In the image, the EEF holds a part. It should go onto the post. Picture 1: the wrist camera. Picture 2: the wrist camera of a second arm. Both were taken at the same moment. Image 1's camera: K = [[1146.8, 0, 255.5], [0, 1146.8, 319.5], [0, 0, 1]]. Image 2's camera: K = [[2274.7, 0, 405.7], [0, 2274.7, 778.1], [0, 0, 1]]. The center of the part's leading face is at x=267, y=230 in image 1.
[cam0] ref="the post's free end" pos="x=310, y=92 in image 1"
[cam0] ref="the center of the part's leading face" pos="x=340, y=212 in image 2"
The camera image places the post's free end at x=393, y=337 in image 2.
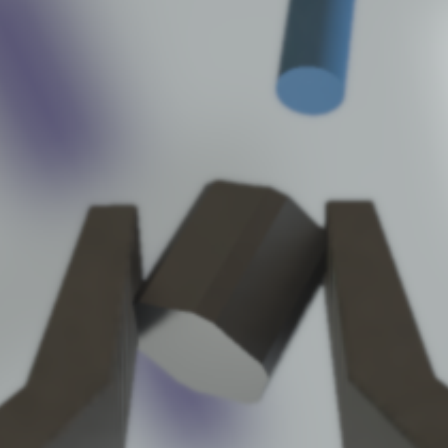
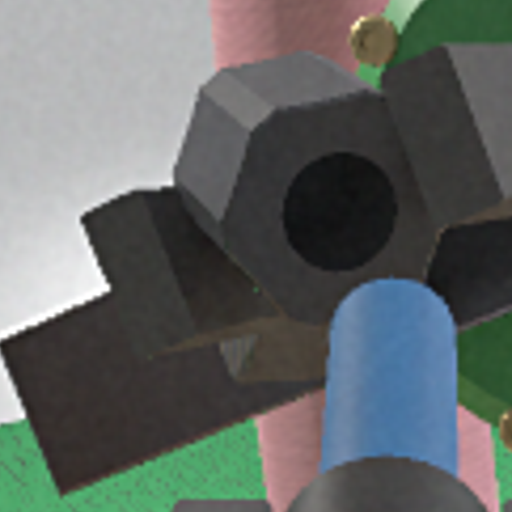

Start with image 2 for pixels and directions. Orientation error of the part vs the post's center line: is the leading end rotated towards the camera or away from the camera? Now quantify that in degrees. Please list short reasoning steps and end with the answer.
Leading end at x=340, y=212
10 mm back along its center line: x=300, y=179
If it were straight, that would be at x=344, y=156
The difference has a component of 22.6 px away from the camera
At about 14.38 px/mm, that's 22.6 / 14.38 = 1.6 mm
Its back end leans asin(1.6 / 10) = 9° that way, so its leading end points towards the camera
So: towards, 9 deg
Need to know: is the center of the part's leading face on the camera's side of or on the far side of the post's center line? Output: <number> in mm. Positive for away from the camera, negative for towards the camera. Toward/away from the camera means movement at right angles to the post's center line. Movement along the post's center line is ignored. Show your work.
Image 2: leading end at x=340, y=212, post at x=393, y=337
Image 1: leading end at x=267, y=230, post at x=310, y=92
Let g be the gap along the axis, d the offset away from image 2's camera, and s the offset to the right in image 2
s ≈ -3.6 mm
In image 2 it looks 7.7 mm out along the axis: 0.41 g - 0.91 d - 0.03 s = 7.7
In image 1 it looks 13.7 mm out along the axis: 0.74 g - 0.56 d - 0.38 s = 13.7
Solving: g = 15.7 mm, d = -1.3 mm
So: -1.3
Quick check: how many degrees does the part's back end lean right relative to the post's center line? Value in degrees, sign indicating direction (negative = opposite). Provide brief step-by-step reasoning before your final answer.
Leading end at x=340, y=212
10 mm back along its center line: x=300, y=179
If it were straight, that would be at x=344, y=156
The difference has a component of 42.7 px left
At about 14.85 px/mm, that's 42.7 / 14.85 = 2.9 mm
Its back end leans asin(2.9 / 10) = 17° that way, so its leading end points right
So: -17
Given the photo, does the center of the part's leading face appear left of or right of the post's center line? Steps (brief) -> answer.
Leading end at x=340, y=212, post at x=393, y=337
Gap along the axis ≈ 15.8 mm
Pushed straight on, it lands at x=331, y=315
Its miss has a component of 62.4 px left
Scale that way ≈ 17.18 px/mm
Offset = 62.4 / 17.18 = 3.6 mm
So: left
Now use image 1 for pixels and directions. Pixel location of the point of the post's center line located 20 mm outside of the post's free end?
x=289, y=251
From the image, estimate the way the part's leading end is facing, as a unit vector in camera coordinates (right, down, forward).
[0.44, -0.78, 0.45]
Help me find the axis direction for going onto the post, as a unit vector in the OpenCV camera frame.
[0.12, -0.85, 0.51]
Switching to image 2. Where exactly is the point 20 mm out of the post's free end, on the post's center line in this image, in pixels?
x=396, y=208
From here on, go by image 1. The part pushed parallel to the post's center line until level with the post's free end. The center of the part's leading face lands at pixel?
x=285, y=108
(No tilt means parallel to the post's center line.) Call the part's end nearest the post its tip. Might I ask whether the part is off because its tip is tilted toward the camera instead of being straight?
Yes
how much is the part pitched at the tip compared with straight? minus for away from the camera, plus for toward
+2°
